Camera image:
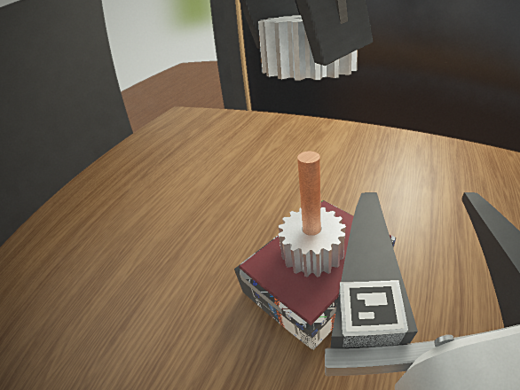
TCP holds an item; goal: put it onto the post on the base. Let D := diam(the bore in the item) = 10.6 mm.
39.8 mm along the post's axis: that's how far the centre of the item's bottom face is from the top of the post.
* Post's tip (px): [308, 156]
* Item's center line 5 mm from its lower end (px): [309, 54]
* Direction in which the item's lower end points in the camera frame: [0.01, 0.79, 0.61]
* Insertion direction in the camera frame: [0.01, 0.79, 0.61]
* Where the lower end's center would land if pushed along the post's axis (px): [312, 155]
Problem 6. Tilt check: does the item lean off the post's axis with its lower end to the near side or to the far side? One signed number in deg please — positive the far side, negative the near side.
0
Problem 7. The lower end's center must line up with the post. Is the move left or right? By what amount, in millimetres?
2 mm left
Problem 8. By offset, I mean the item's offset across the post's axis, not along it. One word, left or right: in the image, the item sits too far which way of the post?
right
